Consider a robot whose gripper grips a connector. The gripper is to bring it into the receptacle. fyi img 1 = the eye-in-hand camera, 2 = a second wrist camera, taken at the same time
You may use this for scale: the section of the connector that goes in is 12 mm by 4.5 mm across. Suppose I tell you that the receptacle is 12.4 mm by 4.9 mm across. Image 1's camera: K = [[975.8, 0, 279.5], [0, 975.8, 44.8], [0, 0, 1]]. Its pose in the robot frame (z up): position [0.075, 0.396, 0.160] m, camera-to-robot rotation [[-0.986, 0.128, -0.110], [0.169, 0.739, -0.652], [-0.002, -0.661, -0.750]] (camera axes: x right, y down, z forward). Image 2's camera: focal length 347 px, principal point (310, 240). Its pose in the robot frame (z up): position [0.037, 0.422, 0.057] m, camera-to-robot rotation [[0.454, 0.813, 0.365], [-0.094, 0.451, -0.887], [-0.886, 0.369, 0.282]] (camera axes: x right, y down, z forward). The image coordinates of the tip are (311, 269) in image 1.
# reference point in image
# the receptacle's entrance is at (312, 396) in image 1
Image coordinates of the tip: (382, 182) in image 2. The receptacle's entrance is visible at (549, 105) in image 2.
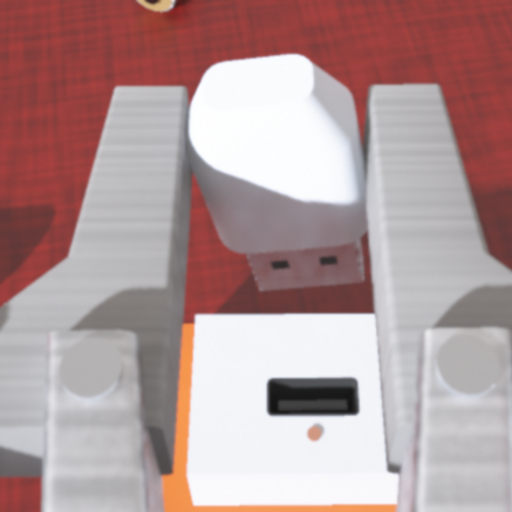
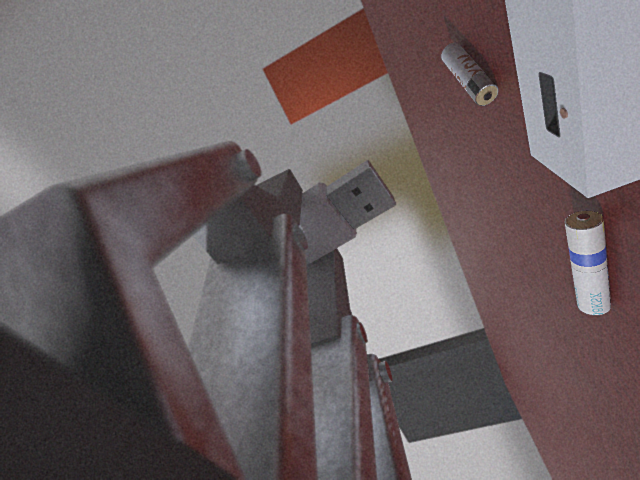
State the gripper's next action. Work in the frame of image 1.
Tilt the connector's rear end 9.3 degrees right, pivoting on its tip. Shift the connector 1 mm right and 1 mm to the near side. Then push it straight in.
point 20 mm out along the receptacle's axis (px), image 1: (316, 334)
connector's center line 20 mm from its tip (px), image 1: (282, 171)
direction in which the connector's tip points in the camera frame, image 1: [0.16, 0.66, 0.74]
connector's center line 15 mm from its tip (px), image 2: (329, 215)
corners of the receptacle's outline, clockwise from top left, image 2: (539, 72), (553, 77), (559, 136), (546, 129)
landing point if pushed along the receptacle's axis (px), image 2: (548, 109)
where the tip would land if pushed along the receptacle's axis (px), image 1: (305, 392)
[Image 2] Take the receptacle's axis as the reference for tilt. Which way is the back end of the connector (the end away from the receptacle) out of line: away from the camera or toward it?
Away from the camera
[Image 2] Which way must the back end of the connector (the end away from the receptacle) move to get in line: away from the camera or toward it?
Toward it
